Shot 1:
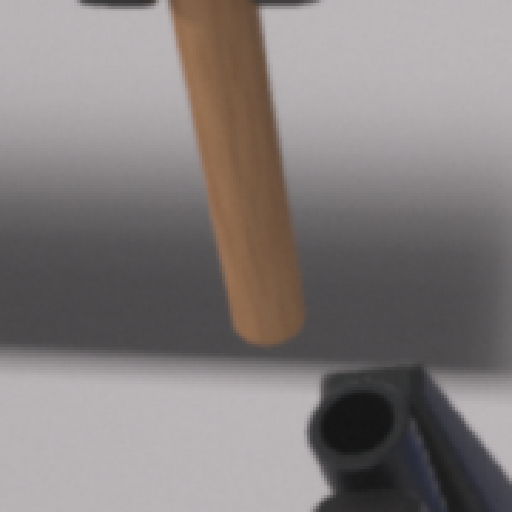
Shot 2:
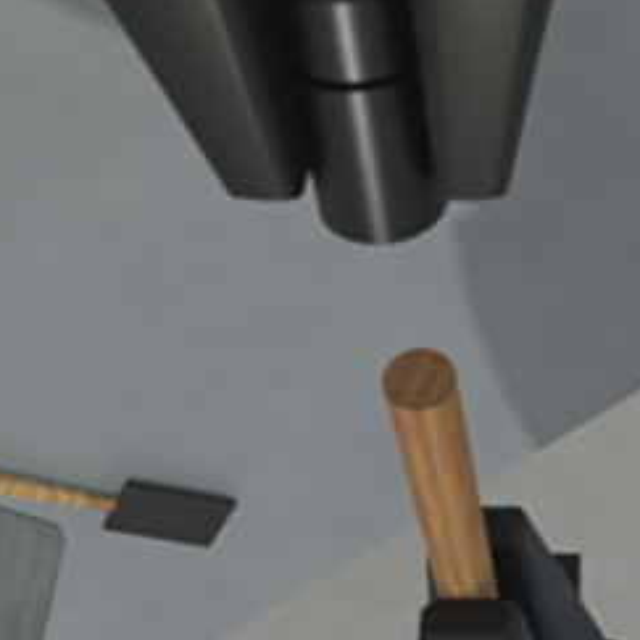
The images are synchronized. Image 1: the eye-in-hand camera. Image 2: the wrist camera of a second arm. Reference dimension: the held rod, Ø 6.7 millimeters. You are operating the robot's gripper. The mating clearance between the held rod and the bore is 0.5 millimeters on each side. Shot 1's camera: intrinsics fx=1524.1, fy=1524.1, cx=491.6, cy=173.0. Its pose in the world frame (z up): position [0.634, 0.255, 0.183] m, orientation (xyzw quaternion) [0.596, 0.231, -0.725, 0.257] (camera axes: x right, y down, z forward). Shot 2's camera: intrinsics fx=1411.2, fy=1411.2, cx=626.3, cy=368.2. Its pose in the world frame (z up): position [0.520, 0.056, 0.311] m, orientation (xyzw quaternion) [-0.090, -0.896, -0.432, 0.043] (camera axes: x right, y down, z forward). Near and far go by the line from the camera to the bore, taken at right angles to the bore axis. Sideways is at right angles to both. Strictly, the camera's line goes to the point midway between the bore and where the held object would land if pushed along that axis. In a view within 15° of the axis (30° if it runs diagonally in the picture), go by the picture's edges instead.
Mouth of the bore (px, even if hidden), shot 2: (384, 204)
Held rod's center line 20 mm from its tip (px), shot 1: (244, 173)
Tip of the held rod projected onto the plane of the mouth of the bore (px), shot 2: (396, 241)
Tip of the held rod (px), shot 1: (269, 316)
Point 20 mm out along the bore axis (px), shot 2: (411, 365)
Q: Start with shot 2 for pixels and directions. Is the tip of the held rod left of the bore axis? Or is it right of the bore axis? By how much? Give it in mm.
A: 0.5 mm right
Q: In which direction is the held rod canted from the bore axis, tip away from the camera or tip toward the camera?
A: Toward
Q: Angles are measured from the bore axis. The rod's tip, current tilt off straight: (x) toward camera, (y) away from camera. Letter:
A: x
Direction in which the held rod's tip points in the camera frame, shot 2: [0.00, -0.54, -0.84]
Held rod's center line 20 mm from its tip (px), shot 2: (442, 483)
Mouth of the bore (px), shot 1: (357, 422)
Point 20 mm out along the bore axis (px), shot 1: (306, 303)
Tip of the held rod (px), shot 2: (419, 379)
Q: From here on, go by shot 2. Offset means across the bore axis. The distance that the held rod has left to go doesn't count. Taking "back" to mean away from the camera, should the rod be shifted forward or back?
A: back
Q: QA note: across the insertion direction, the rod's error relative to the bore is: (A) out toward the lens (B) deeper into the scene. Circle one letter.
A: A
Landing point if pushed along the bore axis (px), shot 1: (314, 414)
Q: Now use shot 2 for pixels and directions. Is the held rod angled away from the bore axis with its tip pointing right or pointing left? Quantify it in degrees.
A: 1.9 deg left
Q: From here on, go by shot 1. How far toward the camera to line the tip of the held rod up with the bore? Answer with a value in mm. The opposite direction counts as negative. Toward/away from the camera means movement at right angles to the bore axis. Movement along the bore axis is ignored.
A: 3.2
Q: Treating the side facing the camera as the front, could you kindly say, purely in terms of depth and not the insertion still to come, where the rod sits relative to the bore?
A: Behind it
